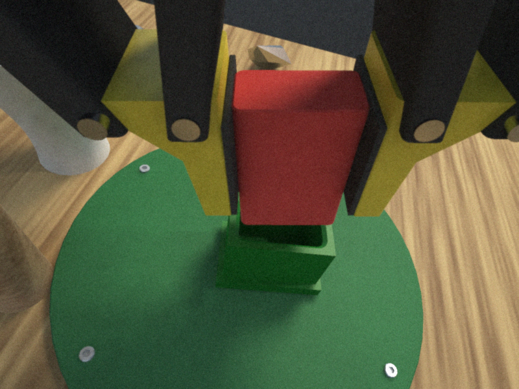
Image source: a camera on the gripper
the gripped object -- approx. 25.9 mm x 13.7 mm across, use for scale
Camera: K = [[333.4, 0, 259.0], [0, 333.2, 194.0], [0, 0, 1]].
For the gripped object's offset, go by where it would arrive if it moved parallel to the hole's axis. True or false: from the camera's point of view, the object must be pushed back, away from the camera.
True
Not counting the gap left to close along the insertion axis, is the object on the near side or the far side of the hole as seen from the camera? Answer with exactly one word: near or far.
near
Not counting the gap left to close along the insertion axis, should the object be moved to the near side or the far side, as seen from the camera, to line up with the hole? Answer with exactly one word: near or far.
far
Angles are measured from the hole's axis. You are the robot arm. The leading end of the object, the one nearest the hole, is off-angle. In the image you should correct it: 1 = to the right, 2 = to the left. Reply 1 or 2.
2
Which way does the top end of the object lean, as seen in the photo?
Left
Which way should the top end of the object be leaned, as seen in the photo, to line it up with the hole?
Right
